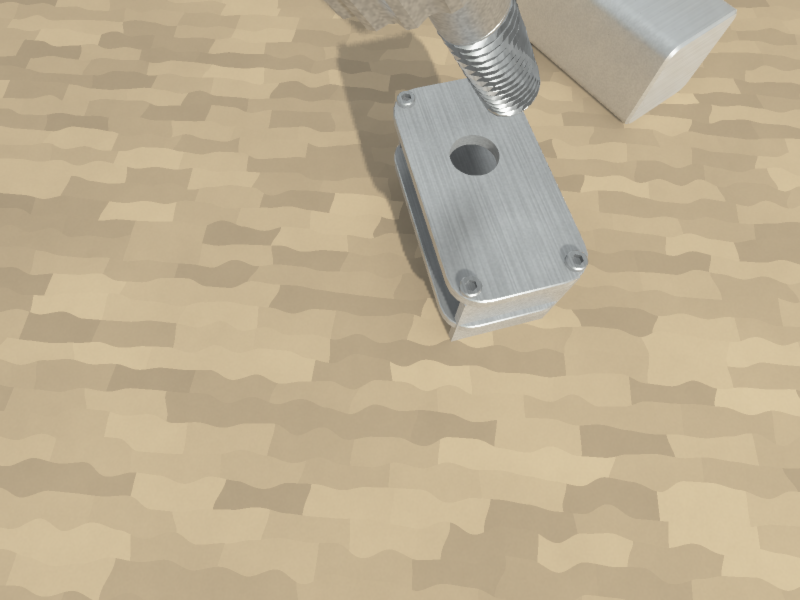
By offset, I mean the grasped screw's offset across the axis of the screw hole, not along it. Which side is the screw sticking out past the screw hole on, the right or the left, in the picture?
right

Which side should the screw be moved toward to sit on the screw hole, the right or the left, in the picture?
left

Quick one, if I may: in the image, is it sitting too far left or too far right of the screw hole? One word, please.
right

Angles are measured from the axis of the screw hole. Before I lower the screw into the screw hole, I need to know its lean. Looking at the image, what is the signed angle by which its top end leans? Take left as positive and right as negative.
19°

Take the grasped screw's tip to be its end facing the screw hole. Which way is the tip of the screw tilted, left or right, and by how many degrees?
Right, 19 degrees

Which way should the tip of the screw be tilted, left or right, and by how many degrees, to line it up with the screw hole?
Left, 19 degrees

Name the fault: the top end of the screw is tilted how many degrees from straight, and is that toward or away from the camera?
26 degrees toward the camera
